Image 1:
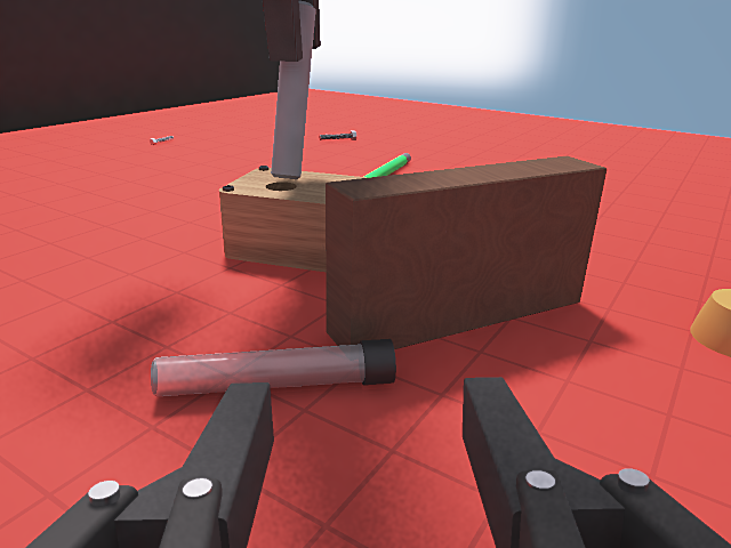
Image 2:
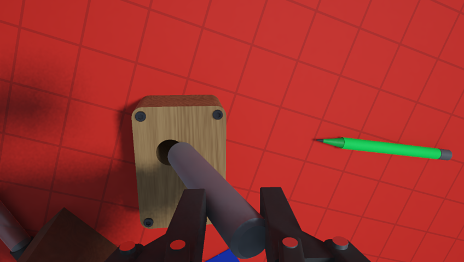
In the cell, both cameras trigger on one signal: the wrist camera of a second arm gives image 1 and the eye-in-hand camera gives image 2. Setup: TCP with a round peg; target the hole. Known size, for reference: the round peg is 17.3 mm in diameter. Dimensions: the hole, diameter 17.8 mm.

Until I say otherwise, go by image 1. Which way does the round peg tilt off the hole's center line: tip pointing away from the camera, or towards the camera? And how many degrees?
15 degrees towards
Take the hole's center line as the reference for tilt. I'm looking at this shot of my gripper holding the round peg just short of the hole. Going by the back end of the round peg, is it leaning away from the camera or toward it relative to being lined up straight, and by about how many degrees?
Away from the camera, 15°
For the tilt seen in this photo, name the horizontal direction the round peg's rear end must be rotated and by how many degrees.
Left, 7°
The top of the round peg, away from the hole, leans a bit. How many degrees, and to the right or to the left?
7° to the right
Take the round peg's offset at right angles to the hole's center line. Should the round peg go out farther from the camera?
No
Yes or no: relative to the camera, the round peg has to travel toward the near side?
Yes
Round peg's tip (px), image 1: (285, 178)
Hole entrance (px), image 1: (281, 186)
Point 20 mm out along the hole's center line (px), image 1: (279, 151)
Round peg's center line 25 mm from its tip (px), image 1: (289, 134)
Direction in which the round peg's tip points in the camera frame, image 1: [-0.11, 0.98, 0.15]
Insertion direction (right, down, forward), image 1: [-0.03, 0.91, 0.42]
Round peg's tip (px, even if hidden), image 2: (180, 154)
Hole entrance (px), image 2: (170, 152)
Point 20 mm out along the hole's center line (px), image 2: (169, 165)
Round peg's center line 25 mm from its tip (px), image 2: (193, 169)
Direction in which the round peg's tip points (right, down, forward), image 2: [-0.43, -0.28, 0.86]
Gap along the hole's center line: 3 mm
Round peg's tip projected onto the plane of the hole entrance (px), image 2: (180, 152)
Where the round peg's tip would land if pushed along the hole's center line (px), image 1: (285, 183)
